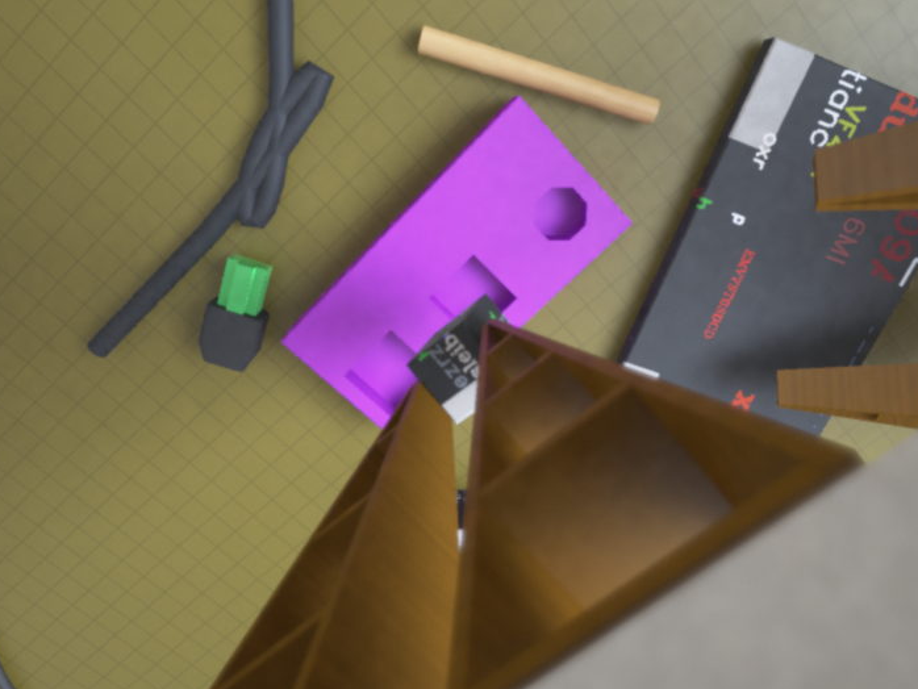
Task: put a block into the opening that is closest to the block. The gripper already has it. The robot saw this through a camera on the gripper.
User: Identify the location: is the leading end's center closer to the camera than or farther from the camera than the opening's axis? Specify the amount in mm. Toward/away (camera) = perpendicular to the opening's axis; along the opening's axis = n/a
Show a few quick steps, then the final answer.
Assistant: Leading end at (482, 339), opening at (473, 298)
Gap along the axis ≈ 28.2 mm
Pushed straight in, it lands at (477, 308)
Its miss has a component of 10.9 px farther from the camera
Scale that way ≈ 3.33 px/mm
Offset = 10.9 / 3.33 = 3.3 mm
=> farther, 3.3 mm
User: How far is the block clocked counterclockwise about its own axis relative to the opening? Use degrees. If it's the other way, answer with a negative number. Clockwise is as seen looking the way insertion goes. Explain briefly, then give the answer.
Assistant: Across its leading end, its midline runs from (462, 315) to (501, 363)
Matched to the opening, that would run from (460, 316) to (503, 362)
So it's rolled about 4° clockwise
=> -4
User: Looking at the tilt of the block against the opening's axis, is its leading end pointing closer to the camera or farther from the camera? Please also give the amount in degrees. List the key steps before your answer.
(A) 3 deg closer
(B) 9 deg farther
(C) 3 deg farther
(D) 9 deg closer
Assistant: Leading end at (482, 339)
20 mm back along its center line: (465, 365)
If it were straight, that would be at (486, 368)
The difference has a component of 4.3 px closer to the camera
At about 4.19 px/mm, that's 4.3 / 4.19 = 1.0 mm
Its tail end leans asin(1.0 / 20) = 3° that way, so its leading end points farther from the camera
=> C
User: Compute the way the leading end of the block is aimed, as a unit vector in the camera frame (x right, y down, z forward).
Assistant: [0.21, -0.32, 0.92]
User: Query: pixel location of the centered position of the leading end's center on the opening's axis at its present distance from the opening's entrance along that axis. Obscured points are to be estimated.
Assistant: (477, 327)
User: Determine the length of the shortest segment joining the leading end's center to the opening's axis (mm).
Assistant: 3.4 mm
